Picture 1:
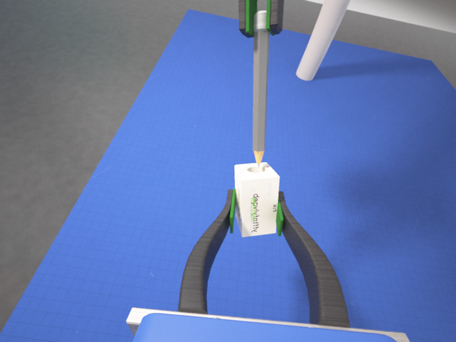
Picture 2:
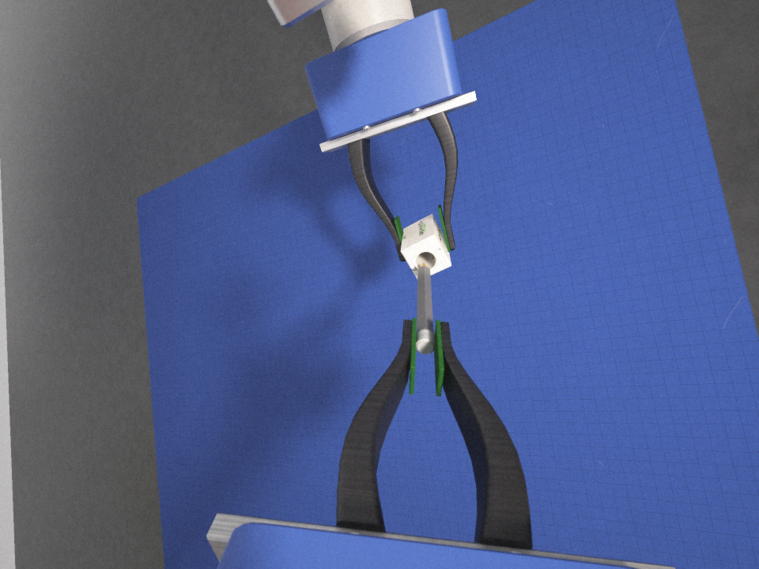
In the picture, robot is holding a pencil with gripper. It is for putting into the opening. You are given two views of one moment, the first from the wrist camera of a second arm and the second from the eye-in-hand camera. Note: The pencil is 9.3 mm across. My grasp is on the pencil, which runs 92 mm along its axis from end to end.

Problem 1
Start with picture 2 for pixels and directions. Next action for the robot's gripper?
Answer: It's lined up and straight, so slide it straight in.
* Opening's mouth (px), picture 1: [256, 168]
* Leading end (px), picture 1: [258, 167]
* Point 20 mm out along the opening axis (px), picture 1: [256, 141]
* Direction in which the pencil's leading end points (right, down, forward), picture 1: [0.04, 0.92, 0.39]
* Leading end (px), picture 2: [423, 263]
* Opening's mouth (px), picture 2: [425, 261]
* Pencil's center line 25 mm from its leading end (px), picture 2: [424, 279]
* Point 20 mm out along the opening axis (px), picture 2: [426, 274]
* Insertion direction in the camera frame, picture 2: [0.11, -0.48, 0.87]
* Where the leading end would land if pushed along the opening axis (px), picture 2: [423, 262]
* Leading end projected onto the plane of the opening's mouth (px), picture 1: [258, 168]
